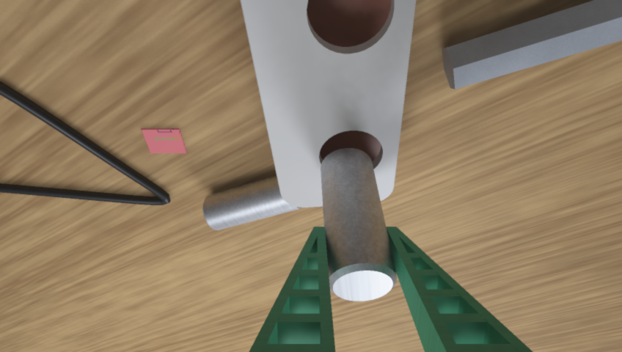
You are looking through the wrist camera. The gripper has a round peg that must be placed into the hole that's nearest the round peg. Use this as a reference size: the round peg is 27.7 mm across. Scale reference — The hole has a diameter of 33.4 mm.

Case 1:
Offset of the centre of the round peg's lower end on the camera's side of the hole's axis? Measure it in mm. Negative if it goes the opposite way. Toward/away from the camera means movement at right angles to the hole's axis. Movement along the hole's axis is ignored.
-6.2
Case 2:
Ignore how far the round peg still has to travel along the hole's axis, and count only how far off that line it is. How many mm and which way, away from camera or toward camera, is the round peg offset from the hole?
6.2 mm away from the camera.
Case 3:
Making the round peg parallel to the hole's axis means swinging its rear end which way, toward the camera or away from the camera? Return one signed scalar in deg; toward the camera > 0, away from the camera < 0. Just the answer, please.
-1
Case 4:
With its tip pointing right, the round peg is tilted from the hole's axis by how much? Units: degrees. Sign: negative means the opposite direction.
-1
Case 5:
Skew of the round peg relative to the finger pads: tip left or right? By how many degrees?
1° left
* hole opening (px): [350, 155]
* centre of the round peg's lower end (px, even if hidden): [346, 165]
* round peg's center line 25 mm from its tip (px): [350, 199]
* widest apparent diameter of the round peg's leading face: 44 px
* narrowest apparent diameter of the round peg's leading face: 32 px
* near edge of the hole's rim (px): [347, 130]
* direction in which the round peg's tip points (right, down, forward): [-0.02, -0.69, 0.72]
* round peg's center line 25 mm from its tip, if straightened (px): [350, 200]
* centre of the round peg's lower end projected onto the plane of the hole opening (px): [346, 165]
